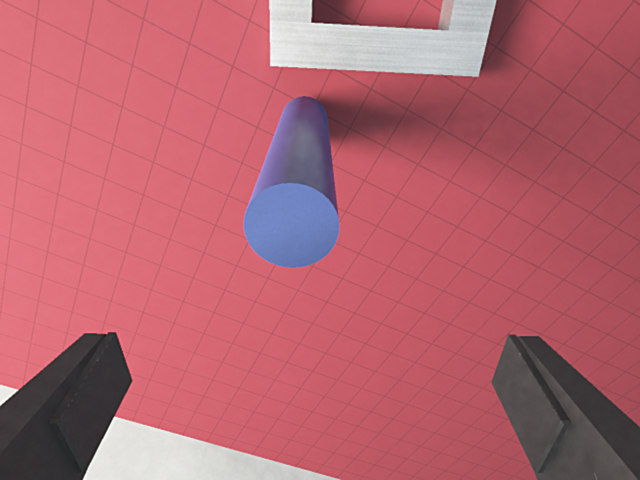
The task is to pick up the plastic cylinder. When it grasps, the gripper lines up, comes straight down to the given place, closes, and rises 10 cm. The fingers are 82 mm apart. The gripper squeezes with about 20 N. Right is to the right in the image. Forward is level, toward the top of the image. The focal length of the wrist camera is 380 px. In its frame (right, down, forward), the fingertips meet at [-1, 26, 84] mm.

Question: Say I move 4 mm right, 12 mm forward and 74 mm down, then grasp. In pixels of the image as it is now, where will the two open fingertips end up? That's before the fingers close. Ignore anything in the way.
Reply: [214, 181] and [433, 184]

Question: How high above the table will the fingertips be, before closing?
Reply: 66 mm

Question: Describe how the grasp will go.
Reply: It's held firmly, and lifts cleanly.

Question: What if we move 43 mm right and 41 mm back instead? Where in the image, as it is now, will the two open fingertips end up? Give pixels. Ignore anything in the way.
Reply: [323, 463] and [619, 463]

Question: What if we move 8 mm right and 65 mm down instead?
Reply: [224, 220] and [446, 223]
